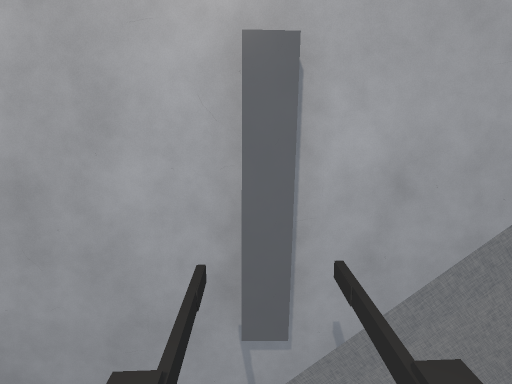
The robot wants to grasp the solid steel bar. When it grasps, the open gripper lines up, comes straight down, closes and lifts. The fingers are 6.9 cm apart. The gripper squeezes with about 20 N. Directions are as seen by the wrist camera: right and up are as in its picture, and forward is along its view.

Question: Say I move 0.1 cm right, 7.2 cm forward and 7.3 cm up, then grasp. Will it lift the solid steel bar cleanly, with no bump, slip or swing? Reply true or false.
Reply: false
